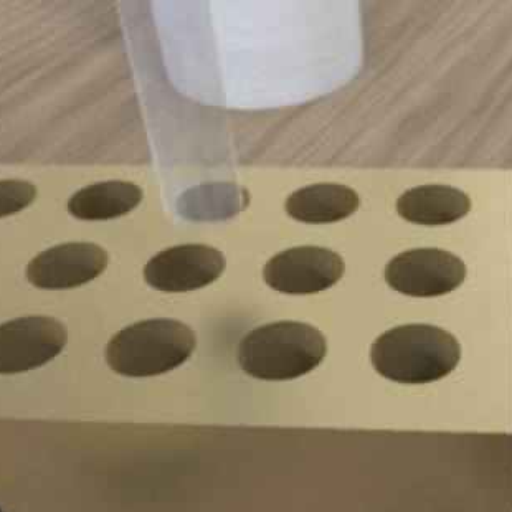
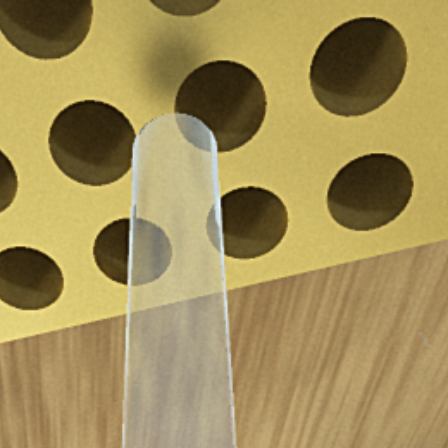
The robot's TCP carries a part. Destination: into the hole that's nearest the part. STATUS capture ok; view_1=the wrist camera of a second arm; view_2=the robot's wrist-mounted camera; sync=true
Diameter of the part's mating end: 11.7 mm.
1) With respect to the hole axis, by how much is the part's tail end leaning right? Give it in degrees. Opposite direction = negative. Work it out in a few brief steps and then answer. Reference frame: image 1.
Leading end at (206, 213)
20 mm back along its center line: (180, 85)
If it were straight, that would be at (176, 89)
The difference has a component of 4.5 px right
At about 7.34 px/mm, that's 4.5 / 7.34 = 0.6 mm
Its tail end leans asin(0.6 / 20) = 2° that way, so its leading end points left
=> 2

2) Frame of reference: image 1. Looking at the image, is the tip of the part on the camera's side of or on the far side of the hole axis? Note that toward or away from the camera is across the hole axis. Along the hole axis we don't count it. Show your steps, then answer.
Image 1: leading end at (206, 213), hole at (184, 267)
Image 2: leading end at (174, 149), hole at (220, 108)
Let g be the gap along the axis, d the offset away from image 1's camera, and s the offset to the right in image 1
s ≈ 5.3 mm
In image 1 it looks 7.2 mm out along the axis: 0.83 g + 0.56 d - 0.01 s = 7.2
In image 2 it looks -6.7 mm across the axis (right is positive): 0.51 d - 0.86 s = -6.7
Solving: g = 11.6 mm, d = -4.2 mm
=> Camera's side

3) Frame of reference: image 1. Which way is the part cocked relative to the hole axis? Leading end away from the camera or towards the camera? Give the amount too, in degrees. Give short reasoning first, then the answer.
Leading end at (206, 213)
20 mm back along its center line: (180, 85)
If it were straight, that would be at (176, 89)
The difference has a component of 3.0 px away from the camera
At about 3.21 px/mm, that's 3.0 / 3.21 = 0.9 mm
Its tail end leans asin(0.9 / 20) = 3° that way, so its leading end points towards the camera
=> Towards, 3°
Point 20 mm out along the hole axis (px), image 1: (155, 157)
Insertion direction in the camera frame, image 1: [0.02, 0.70, 0.71]
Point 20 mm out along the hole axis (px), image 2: (226, 183)
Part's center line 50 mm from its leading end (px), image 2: (178, 427)
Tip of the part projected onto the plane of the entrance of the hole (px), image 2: (174, 108)
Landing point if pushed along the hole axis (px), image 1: (220, 275)

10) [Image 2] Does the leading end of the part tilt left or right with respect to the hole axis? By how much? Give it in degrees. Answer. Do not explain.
0°
